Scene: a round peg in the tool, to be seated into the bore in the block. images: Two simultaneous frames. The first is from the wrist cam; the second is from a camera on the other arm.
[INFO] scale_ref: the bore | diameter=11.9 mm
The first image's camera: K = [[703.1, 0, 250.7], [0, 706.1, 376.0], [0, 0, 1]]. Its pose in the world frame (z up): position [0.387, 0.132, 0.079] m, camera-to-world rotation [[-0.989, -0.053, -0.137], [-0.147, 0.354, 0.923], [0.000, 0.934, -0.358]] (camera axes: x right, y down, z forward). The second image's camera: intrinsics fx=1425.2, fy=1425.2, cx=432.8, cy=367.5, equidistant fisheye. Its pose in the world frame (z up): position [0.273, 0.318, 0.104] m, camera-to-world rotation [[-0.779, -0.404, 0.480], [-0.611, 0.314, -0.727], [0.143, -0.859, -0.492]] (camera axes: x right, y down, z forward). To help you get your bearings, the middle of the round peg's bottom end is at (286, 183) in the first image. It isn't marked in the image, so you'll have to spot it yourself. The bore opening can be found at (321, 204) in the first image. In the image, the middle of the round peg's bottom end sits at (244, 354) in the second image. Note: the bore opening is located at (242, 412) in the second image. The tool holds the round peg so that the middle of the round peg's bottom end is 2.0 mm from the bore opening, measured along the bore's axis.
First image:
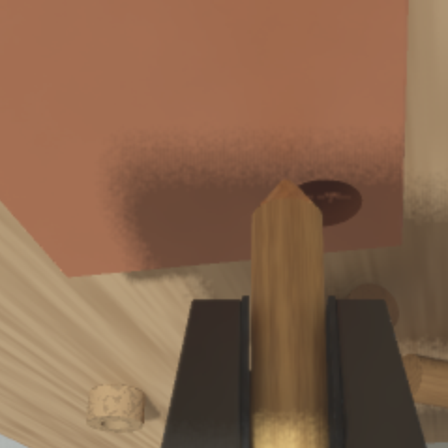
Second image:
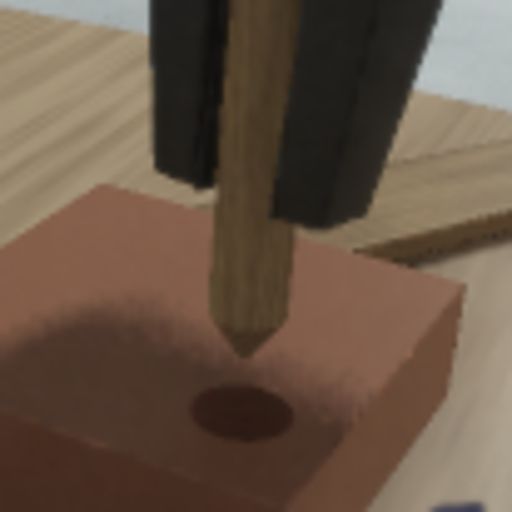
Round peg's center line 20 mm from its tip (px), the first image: (287, 317)
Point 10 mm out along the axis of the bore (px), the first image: (324, 264)
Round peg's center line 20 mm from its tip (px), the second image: (257, 197)
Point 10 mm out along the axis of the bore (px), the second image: (248, 334)
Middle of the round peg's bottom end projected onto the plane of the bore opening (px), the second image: (242, 369)
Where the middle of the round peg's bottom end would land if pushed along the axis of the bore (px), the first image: (286, 171)

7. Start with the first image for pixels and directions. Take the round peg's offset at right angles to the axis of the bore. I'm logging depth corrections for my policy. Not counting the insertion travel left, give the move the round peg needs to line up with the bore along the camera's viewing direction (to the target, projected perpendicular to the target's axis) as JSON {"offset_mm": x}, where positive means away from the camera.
{"offset_mm": 8}

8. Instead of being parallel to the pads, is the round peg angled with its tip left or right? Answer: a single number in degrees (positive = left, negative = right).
-1

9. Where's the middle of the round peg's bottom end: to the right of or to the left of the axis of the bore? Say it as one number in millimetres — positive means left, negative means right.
5

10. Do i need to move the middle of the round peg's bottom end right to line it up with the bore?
Yes
